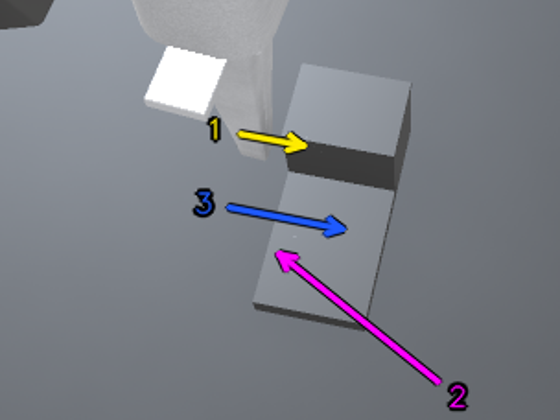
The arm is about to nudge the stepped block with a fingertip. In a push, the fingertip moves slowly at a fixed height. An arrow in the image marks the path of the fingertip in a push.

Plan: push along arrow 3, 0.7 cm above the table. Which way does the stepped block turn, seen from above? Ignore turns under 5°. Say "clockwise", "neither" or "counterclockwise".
counterclockwise
